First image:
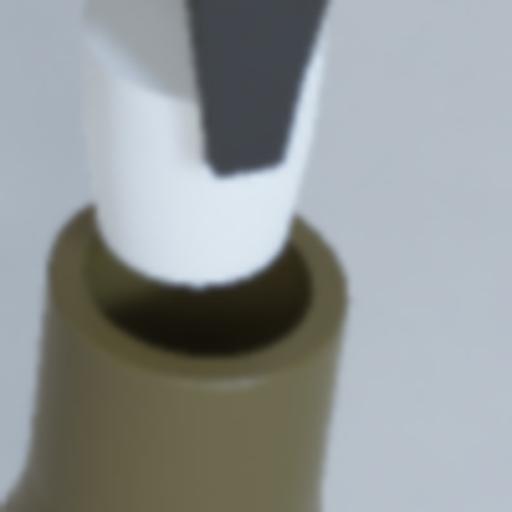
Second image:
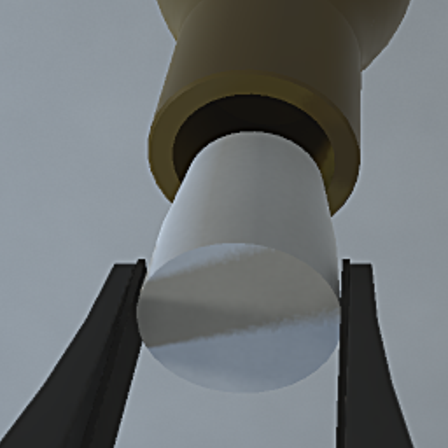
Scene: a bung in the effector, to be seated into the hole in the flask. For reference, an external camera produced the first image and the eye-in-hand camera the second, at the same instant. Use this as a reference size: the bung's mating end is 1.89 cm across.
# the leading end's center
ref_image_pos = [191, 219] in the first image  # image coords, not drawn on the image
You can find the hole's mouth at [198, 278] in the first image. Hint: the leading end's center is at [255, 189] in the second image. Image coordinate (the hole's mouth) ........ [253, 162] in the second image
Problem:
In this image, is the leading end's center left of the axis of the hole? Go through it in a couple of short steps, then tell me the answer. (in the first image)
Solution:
Leading end at [191, 219], hole at [198, 278]
Gap along the axis ≈ 6.4 mm
Pushed straight in, it lands at [185, 273]
Its miss has a component of 13.2 px left
Scale that way ≈ 11.8 px/mm
Offset = 13.2 / 11.8 = 1.1 mm
=> yes
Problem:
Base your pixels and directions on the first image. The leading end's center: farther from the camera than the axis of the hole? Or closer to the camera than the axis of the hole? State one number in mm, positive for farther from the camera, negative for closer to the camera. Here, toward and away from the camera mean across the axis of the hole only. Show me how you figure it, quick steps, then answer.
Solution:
The first image: leading end at [191, 219], hole at [198, 278]
The second image: leading end at [255, 189], hole at [253, 162]
Let g be the gap along the axis, d the offset away from the first image's camera, and s the offset to the right in the first image
s ≈ -1.1 mm
In the first image it looks 4.9 mm out along the axis: 0.73 g + 0.69 d = 4.9
In the second image it looks 0.6 mm across the axis (right is positive): 0.98 d - 0.21 s = 0.6
Solving: g = 6.4 mm, d = 0.4 mm
=> 0.4
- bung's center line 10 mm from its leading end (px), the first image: [196, 132]
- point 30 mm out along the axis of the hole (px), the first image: [230, 17]
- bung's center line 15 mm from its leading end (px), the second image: [245, 274]
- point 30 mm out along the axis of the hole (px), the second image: [225, 346]
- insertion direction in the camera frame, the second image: [0.00, -0.61, 0.80]
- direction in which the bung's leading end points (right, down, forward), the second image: [-0.02, -0.57, 0.82]
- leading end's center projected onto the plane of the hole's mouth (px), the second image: [260, 156]
